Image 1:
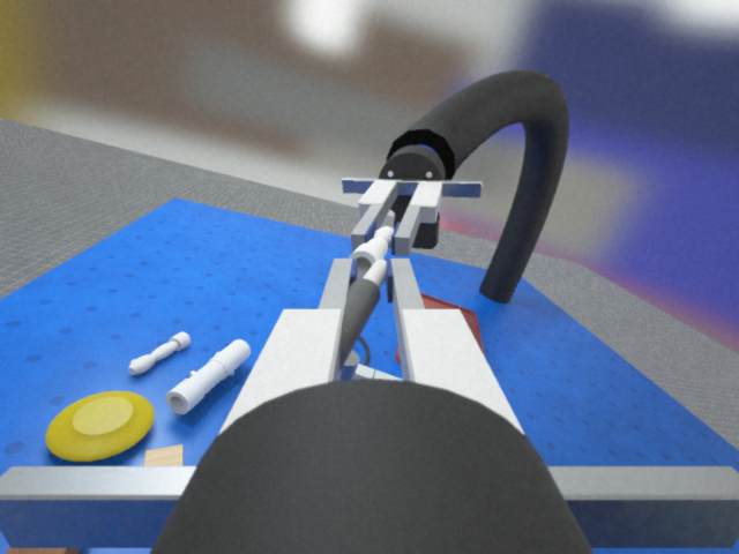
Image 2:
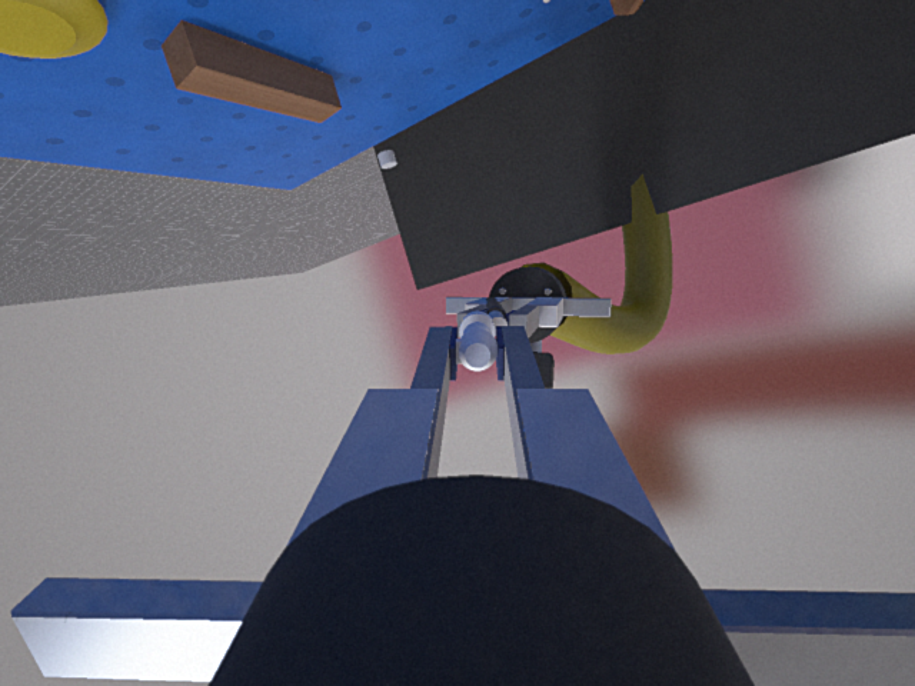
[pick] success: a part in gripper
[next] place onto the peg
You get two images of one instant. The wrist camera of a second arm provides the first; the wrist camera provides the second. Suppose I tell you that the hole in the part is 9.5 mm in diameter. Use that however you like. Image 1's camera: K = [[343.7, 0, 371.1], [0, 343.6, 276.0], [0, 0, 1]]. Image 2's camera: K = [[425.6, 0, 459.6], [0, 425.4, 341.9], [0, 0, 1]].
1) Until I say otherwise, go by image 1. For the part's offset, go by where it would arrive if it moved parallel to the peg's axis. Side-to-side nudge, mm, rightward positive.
10.0 mm

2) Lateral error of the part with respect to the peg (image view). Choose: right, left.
Left
